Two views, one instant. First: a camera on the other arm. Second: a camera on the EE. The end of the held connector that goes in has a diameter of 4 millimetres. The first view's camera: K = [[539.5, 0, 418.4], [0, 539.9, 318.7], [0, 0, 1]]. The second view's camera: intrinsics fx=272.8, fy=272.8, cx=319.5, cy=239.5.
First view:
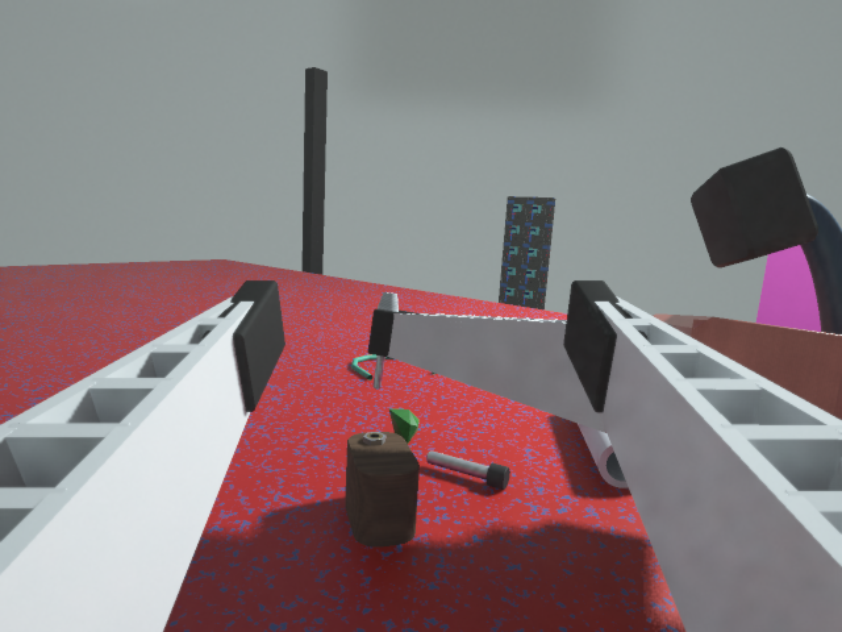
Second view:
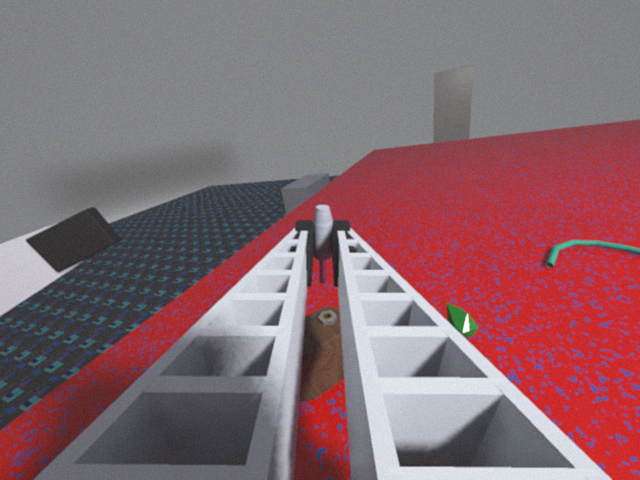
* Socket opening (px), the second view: (327, 316)
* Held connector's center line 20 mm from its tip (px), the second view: (322, 252)
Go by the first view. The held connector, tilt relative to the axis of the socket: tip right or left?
Left
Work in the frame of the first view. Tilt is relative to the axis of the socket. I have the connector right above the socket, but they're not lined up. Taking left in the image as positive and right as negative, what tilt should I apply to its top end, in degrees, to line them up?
6°
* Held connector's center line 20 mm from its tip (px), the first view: (382, 347)
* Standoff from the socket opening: 24.0 mm
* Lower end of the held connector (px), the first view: (376, 388)
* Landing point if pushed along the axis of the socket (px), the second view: (328, 315)
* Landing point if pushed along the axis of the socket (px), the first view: (374, 435)
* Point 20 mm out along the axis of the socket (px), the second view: (322, 288)
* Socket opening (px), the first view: (374, 435)
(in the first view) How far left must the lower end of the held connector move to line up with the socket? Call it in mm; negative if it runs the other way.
-0.1
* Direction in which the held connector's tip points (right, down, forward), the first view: [-0.15, 0.99, 0.06]
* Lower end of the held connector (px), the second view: (322, 282)
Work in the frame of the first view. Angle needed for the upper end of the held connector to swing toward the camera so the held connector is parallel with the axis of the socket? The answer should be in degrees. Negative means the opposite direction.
7
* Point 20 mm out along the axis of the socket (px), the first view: (376, 396)
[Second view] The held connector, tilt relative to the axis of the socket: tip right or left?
Left
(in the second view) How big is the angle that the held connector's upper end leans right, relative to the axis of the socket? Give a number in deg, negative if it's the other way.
8
